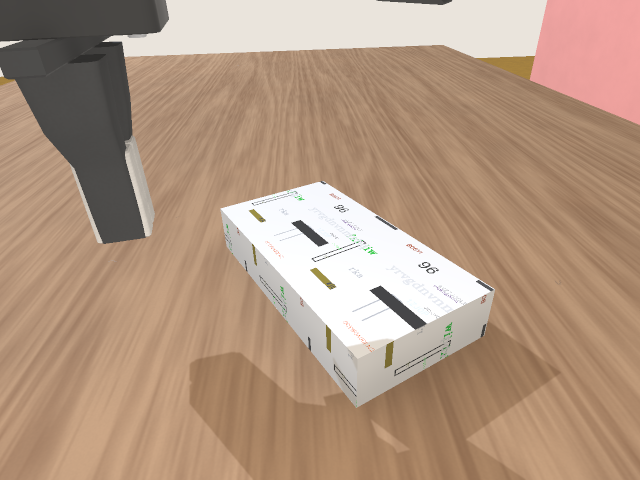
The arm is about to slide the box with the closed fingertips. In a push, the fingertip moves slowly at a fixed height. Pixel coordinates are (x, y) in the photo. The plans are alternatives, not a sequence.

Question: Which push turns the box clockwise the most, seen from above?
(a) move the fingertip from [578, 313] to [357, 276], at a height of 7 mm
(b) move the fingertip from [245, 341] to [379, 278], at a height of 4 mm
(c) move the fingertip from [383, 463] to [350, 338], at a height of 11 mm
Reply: (a)

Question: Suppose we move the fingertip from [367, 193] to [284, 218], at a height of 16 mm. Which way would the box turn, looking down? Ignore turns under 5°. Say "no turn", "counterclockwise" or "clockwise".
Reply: counterclockwise

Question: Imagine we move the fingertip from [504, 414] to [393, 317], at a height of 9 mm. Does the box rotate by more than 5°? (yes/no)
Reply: no

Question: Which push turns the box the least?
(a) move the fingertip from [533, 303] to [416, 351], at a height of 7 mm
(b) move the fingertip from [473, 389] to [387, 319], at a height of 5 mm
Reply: (b)

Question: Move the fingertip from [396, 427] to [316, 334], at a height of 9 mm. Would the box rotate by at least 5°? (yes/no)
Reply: yes

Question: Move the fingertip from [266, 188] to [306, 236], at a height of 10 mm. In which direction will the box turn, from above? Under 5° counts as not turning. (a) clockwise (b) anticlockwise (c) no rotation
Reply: c

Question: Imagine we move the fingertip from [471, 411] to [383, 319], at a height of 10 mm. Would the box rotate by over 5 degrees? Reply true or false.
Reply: false
